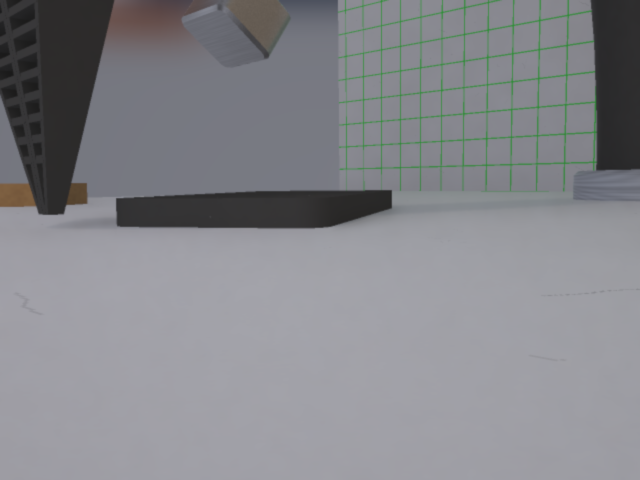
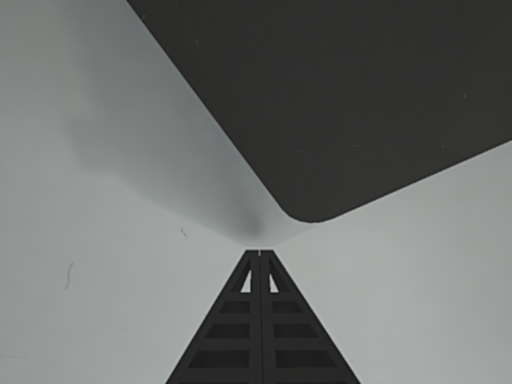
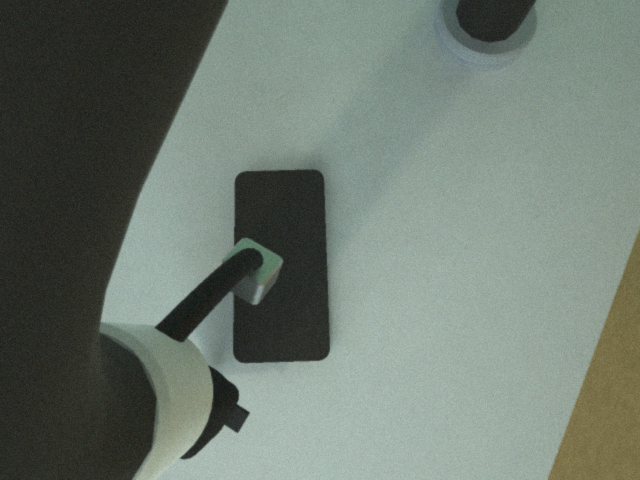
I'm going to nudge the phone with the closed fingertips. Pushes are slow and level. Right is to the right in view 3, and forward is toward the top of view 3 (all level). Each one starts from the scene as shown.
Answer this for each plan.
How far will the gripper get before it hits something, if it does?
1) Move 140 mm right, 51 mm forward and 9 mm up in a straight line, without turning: About 19 mm
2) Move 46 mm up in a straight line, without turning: All the way
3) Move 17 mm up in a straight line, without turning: All the way
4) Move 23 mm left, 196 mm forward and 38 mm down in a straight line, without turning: About 24 mm
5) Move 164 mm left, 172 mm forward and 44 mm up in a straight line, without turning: All the way
